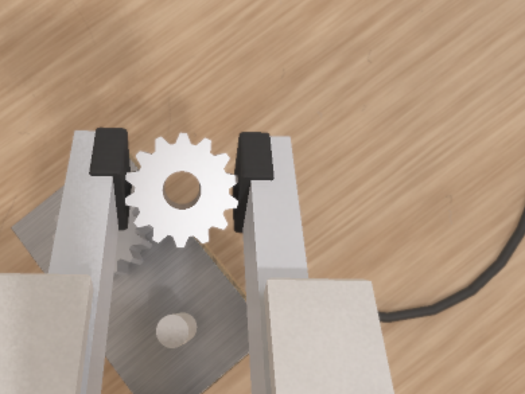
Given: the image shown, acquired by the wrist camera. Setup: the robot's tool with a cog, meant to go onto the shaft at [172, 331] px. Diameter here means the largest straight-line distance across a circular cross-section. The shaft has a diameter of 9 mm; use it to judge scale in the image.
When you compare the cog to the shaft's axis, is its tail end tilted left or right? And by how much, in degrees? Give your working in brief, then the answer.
Leading end at (182, 186)
10 mm back along its center line: (182, 188)
If it were straight, that would be at (177, 179)
The difference has a component of 4.7 px right
At about 3.94 px/mm, that's 4.7 / 3.94 = 1.2 mm
Its tail end leans asin(1.2 / 10) = 7° that way, so its leading end points left
So: Right, 7°

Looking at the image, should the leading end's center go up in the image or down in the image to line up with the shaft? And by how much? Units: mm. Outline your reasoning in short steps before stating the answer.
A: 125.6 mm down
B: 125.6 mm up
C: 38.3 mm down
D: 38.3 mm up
Leading end at (182, 186), shaft at (172, 331)
Gap along the axis ≈ 11.8 mm
Pushed straight on, it lands at (187, 194)
Its miss has a component of 137.2 px up in the image
Scale that way ≈ 3.58 px/mm
Offset = 137.2 / 3.58 = 38.3 mm
So: C

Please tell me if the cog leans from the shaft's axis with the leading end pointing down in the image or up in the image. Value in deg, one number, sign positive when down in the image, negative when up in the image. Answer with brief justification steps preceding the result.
Leading end at (182, 186)
10 mm back along its center line: (182, 188)
If it were straight, that would be at (177, 179)
The difference has a component of 9.1 px down in the image
At about 3.89 px/mm, that's 9.1 / 3.89 = 2.3 mm
Its tail end leans asin(2.3 / 10) = 13° that way, so its leading end points up in the image
So: -13
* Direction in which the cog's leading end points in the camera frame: [-0.05, -0.03, 1.00]
